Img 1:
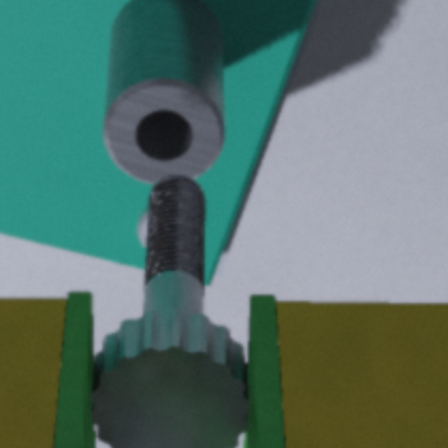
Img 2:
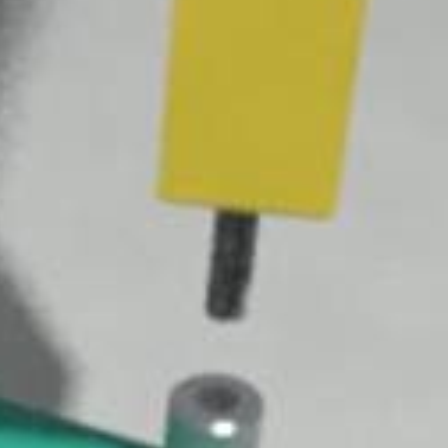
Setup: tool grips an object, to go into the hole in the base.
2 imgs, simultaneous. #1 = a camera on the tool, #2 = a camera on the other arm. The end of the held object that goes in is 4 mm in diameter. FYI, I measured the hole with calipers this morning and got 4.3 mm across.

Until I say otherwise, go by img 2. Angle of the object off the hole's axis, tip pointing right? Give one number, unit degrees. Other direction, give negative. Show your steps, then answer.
Tip at (226, 312)
10 mm back along its center line: (237, 216)
If it were straight, that would be at (237, 216)
The difference has a component of 0.1 px left
At about 11.59 px/mm, that's 0.1 / 11.59 = 0.0 mm
Its rear end leans asin(0.0 / 10) = 0° that way
Answer: 0
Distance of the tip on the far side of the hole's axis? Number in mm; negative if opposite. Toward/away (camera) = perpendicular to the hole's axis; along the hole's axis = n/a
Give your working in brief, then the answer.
Img 2: tip at (226, 312), hole at (216, 399)
Img 1: tip at (177, 197), hole at (164, 135)
Let g be the gap along the axis, d the offset away from img 2's camera, and s the offset to the right in img 2
s ≈ -0.1 mm
In img 2 it looks 7.8 mm out along the axis: 0.81 g + 0.59 d = 7.8
In img 1 it looks 1.0 mm across the axis (right is positive): 1.0 d + 0.05 s = 1.0
Solving: g = 8.9 mm, d = 1.0 mm
Answer: 1.0
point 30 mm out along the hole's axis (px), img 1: (158, 381)
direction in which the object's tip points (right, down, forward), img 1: [0.00, -0.60, 0.80]
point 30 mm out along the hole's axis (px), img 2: (251, 107)
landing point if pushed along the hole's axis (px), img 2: (216, 392)
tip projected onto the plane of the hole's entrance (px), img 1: (178, 134)
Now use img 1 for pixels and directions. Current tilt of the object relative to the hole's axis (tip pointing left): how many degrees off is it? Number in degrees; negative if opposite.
-1
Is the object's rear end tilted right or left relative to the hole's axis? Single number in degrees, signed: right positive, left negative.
-1
